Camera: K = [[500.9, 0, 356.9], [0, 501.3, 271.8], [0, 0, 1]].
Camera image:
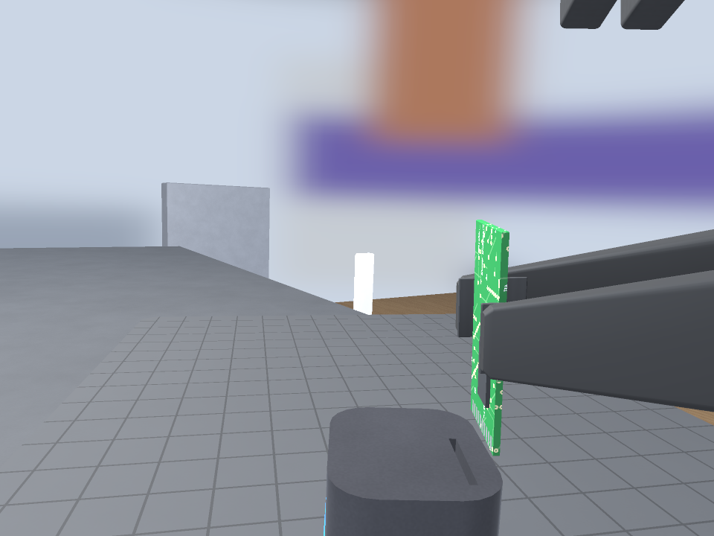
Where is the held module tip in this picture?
[483, 430]
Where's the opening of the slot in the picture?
[462, 459]
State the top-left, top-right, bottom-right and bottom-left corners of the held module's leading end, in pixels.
[470, 409], [476, 409], [499, 456], [492, 456]
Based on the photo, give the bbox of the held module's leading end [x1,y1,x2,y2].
[470, 409, 499, 456]
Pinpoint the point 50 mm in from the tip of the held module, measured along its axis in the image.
[490, 233]
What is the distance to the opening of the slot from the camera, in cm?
13.7 cm
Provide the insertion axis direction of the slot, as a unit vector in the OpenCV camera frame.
[-0.03, 0.99, 0.13]
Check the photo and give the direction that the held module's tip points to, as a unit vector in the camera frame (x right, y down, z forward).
[0.02, 0.98, 0.21]
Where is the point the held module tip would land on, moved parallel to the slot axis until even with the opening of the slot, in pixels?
[481, 458]
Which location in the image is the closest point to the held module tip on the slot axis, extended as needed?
[464, 431]
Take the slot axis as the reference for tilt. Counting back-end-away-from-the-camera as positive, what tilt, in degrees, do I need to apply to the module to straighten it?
5 degrees
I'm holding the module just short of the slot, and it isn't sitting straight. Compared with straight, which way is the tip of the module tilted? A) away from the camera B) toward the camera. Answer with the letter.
A
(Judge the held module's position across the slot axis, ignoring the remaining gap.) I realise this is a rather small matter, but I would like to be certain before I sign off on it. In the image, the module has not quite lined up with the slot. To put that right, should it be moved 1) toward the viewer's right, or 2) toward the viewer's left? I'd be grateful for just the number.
2
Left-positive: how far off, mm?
-4.8 mm
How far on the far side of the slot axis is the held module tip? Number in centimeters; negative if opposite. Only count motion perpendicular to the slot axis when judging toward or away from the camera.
0.22
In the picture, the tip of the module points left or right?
right
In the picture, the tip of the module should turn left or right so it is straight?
left
